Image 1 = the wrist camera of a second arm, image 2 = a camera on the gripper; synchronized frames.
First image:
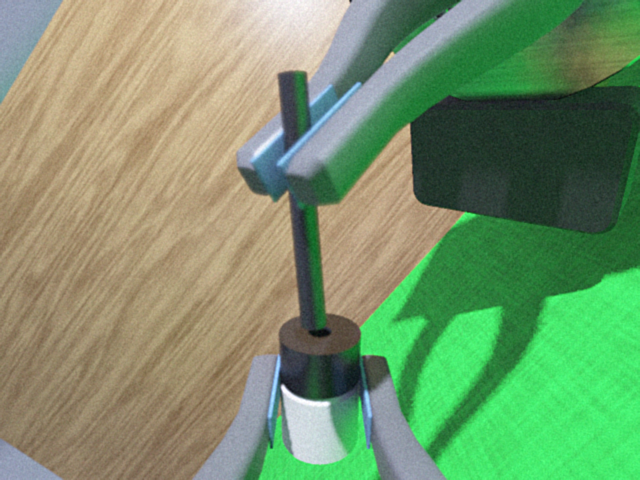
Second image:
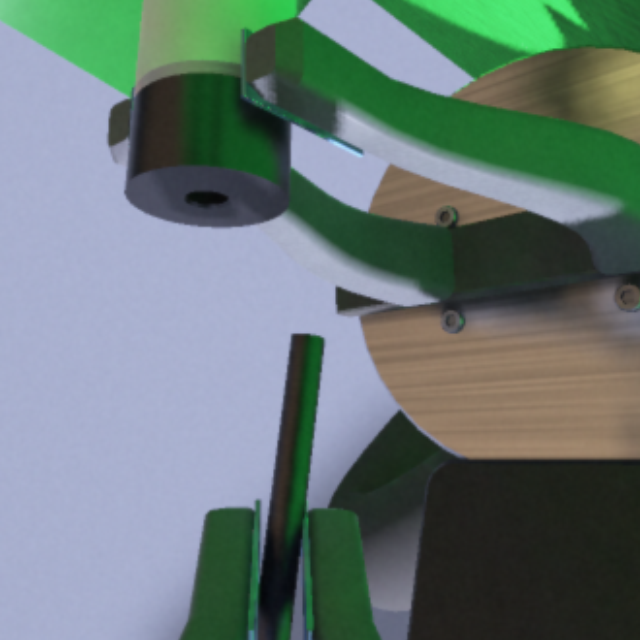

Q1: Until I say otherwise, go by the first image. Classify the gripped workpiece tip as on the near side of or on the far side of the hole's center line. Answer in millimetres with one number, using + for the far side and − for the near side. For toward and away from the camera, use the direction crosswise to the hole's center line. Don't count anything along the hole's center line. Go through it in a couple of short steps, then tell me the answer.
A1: The first image: tip at [313, 324], hole at [319, 331]
The second image: tip at [308, 337], hole at [207, 199]
Let g be the gap along the axis, d the offset away from the first image's camera, and s the offset to the right in the first image
s ≈ -1.1 mm
In the first image it looks 1.2 mm out along the axis: 0.87 g + 0.49 d = 1.2
In the second image it looks 15.6 mm out along the axis: 0.93 g - 0.24 d - 0.28 s = 15.6
Solving: g = 11.7 mm, d = -18.3 mm
Answer: -18.3
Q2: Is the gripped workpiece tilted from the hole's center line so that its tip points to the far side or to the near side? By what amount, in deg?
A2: Near side, 4 degrees
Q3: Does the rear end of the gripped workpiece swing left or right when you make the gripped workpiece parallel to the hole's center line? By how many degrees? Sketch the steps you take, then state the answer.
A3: Tip at [313, 324]
30 mm back along its center line: [296, 127]
If it were straight, that would be at [312, 125]
The difference has a component of 16.3 px left
At about 7.2 px/mm, that's 16.3 / 7.2 = 2.3 mm
Its rear end leans asin(2.3 / 30) = 4° that way, so its tip points right
Answer: Right, 4 degrees
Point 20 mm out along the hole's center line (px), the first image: [319, 241]
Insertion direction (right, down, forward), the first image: [0.00, 0.96, 0.27]
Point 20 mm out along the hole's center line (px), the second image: [195, 387]
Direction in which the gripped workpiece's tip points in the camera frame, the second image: [0.13, -0.95, 0.27]
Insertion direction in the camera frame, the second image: [0.04, -0.96, 0.28]
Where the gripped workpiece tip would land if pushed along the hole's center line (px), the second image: [310, 245]
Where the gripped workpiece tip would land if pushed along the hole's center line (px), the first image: [314, 387]
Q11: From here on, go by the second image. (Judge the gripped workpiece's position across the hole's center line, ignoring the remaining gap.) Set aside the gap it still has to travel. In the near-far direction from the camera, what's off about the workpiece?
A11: It's too far from the camera.
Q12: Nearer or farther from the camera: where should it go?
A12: nearer
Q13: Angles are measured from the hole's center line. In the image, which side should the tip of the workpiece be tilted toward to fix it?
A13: Left
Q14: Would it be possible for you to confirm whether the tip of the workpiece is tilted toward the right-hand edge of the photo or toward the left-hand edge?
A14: It is tilted toward the right-hand edge.
